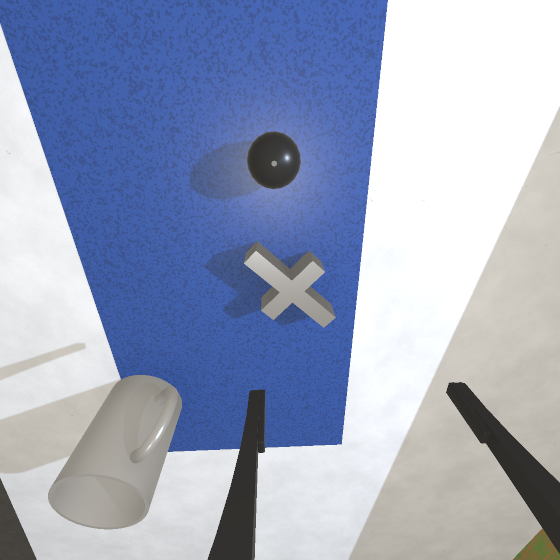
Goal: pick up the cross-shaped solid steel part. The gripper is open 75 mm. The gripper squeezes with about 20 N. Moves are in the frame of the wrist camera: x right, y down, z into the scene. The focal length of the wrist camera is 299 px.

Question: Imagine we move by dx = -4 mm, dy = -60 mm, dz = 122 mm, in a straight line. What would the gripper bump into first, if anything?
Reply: The cross-shaped solid steel part

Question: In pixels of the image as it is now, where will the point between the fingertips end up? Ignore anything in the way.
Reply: (313, 262)

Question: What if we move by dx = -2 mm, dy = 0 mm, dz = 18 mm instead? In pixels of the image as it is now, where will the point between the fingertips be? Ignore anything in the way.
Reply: (343, 376)

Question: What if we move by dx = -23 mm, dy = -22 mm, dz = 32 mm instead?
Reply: (297, 324)

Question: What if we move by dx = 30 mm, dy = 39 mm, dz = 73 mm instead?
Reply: (373, 408)
